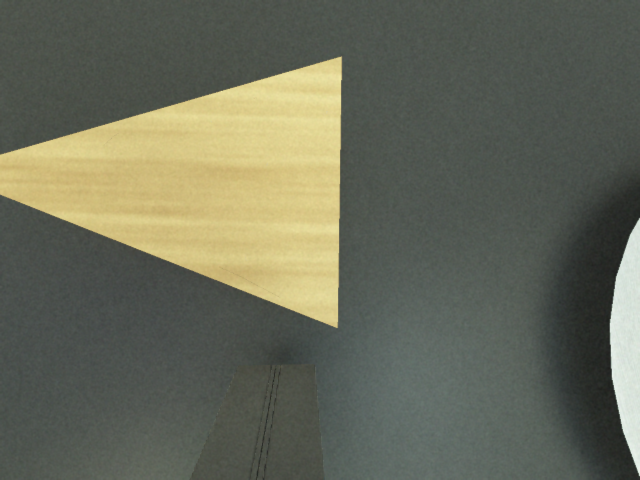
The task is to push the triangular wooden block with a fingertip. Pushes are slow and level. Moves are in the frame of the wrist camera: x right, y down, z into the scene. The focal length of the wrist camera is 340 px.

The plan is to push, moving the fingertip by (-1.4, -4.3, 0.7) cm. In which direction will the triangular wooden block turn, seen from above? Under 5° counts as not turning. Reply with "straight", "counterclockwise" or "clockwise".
counterclockwise
